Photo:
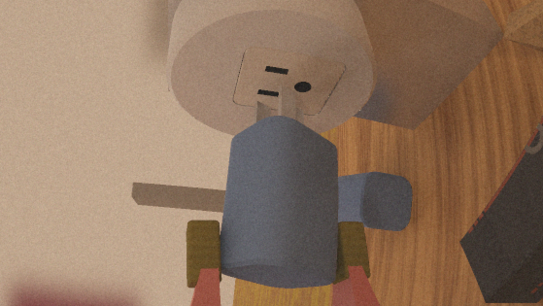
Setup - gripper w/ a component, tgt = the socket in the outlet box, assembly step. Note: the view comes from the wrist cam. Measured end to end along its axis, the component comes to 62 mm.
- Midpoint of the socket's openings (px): [286, 84]
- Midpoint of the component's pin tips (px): [285, 103]
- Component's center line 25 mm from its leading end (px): [283, 165]
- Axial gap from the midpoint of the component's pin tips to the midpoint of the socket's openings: 3.6 mm
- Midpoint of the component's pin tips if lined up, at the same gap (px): [287, 92]
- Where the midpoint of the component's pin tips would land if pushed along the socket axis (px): [284, 95]
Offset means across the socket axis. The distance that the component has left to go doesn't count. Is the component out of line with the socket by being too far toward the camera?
No
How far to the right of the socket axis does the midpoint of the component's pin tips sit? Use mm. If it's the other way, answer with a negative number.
-1.1
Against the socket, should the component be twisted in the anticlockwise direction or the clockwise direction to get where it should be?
anticlockwise
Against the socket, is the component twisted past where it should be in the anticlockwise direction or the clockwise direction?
clockwise
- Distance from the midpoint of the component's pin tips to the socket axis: 6.5 mm
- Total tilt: 4°
